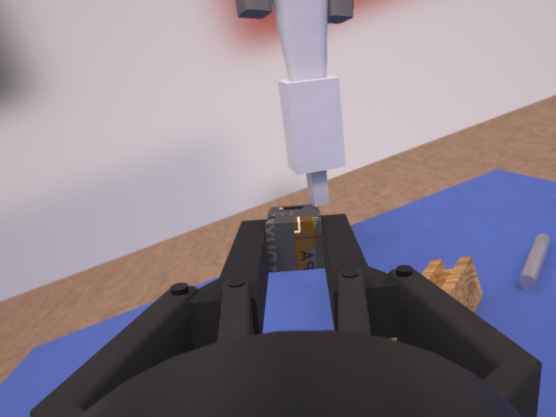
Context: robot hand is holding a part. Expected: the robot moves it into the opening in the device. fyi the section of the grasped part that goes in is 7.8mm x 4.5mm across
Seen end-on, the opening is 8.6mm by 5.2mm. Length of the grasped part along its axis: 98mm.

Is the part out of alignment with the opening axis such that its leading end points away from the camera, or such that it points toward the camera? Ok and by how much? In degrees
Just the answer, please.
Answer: away, 9.0 degrees
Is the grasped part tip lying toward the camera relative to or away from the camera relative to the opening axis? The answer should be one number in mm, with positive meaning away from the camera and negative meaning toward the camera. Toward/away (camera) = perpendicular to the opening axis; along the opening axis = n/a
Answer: +1.2
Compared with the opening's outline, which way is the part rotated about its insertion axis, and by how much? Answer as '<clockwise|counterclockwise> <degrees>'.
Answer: counterclockwise 14.7
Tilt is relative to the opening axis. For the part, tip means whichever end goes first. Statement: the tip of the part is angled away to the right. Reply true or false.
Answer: true
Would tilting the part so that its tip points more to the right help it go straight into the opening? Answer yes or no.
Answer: no
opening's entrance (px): (293, 207)
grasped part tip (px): (320, 203)
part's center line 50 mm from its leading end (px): (307, 75)
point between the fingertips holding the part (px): (296, 17)
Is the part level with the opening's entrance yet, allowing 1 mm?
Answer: yes
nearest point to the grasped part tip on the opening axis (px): (293, 206)
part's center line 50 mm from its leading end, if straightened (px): (312, 74)
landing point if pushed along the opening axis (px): (320, 205)
